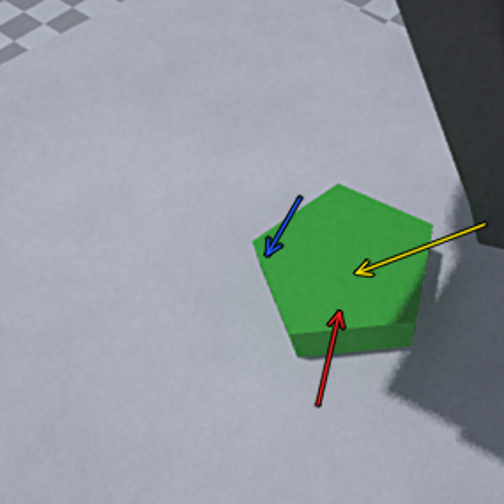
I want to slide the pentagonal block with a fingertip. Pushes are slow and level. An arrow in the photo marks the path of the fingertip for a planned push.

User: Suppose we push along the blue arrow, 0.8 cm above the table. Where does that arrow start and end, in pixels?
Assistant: From [300, 197] to [267, 254]

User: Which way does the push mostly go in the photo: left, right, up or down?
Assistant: down

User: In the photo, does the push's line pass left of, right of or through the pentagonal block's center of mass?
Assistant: Left of it

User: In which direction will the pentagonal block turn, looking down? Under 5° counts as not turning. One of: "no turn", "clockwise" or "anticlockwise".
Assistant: anticlockwise
